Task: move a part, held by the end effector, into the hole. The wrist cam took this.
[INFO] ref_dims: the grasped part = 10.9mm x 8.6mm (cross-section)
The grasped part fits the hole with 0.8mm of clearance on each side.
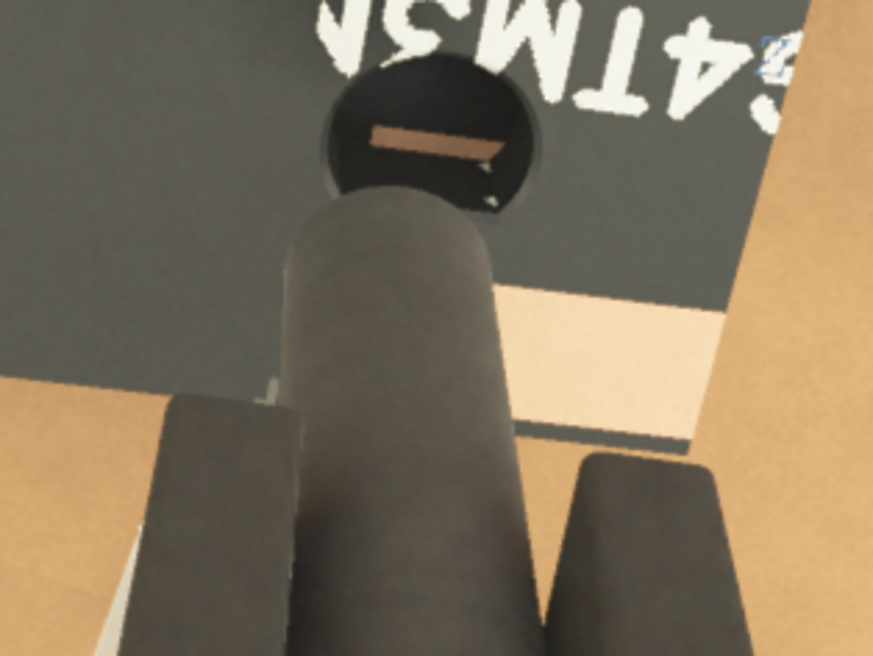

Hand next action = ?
Shift the part 3 mm to the right and 1 mm away from the viewer. Then slide it straight in.
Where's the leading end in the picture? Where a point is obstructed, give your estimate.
[387, 277]
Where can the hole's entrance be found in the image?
[431, 151]
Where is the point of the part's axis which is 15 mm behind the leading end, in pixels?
[396, 446]
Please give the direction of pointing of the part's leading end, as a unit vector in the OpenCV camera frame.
[-0.04, -0.39, 0.92]
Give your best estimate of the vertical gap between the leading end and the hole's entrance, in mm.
16 mm
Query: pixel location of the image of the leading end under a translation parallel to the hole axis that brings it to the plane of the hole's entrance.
[376, 139]
